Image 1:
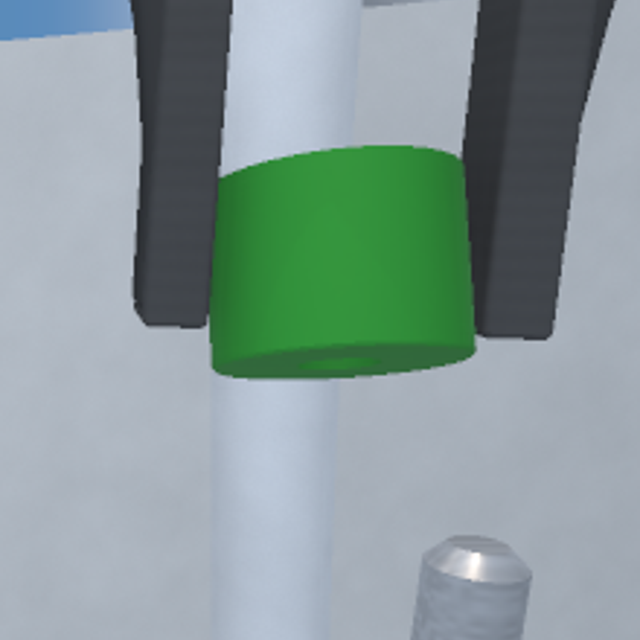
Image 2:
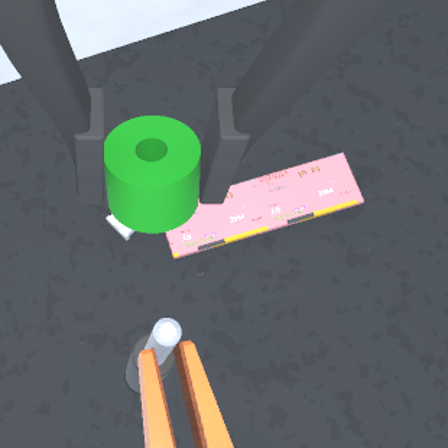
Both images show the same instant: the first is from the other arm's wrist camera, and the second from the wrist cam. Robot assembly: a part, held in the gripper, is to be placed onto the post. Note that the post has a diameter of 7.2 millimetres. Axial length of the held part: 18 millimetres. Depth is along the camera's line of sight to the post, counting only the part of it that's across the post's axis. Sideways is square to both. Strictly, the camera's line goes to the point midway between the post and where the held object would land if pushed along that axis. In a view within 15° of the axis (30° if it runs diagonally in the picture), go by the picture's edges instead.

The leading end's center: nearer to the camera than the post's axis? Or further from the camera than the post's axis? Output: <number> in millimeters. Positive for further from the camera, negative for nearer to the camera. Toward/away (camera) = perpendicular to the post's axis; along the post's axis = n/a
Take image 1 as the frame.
31.6
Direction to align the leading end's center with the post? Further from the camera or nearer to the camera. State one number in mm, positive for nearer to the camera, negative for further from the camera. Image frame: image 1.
31.6
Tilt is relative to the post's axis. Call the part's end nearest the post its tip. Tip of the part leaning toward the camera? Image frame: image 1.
Yes
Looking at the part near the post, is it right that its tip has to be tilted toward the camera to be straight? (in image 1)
No
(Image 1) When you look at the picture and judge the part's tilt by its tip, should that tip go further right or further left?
The tip should go further left.
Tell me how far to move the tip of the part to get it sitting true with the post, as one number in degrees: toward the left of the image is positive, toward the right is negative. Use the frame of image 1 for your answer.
10°
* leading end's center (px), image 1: [338, 364]
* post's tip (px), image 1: [479, 544]
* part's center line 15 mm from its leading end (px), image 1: [330, 216]
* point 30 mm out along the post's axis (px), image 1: [543, 126]
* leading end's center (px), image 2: [153, 197]
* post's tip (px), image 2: [167, 331]
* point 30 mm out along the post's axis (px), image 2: [180, 309]
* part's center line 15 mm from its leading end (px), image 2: [151, 158]
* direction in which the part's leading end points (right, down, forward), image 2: [0.08, 0.66, 0.75]
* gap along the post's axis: 6.2 mm
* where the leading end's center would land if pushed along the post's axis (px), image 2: [151, 204]
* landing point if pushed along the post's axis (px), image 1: [331, 424]
